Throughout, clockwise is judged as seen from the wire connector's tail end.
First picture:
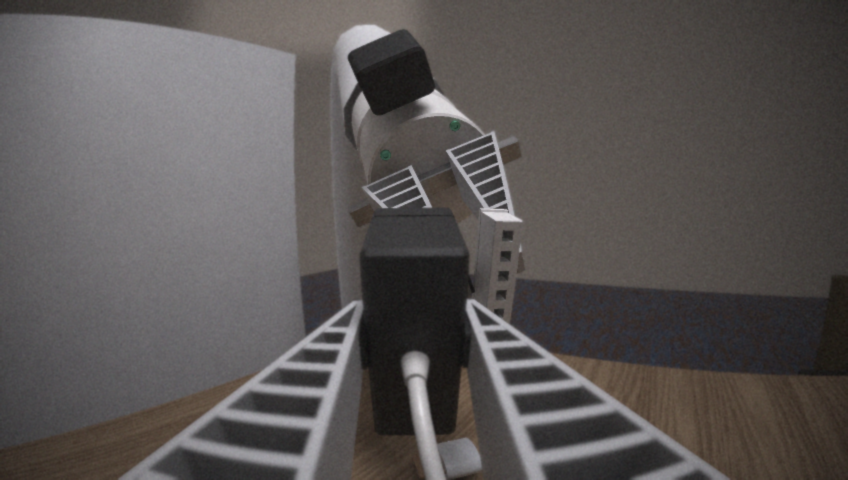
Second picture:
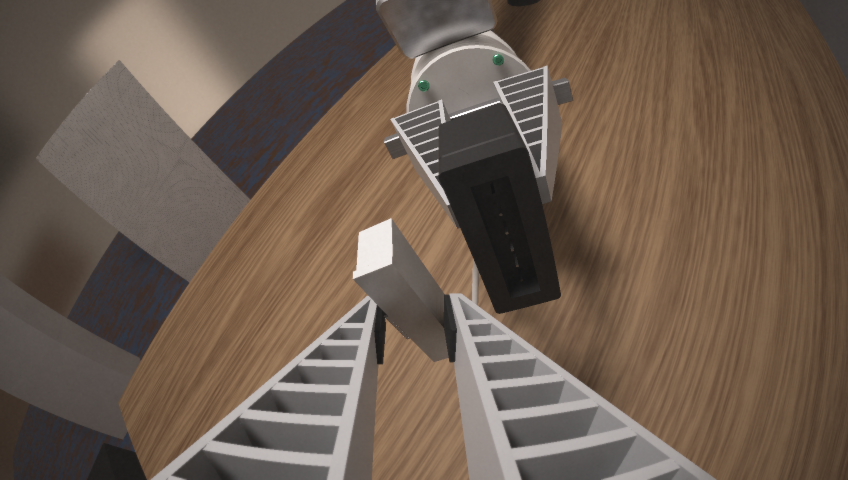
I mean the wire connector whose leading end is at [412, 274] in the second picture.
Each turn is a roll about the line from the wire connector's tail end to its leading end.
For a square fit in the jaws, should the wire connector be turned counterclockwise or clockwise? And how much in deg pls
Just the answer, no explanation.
Clockwise, 25 degrees
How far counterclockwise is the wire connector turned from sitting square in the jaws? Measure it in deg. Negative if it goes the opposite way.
25
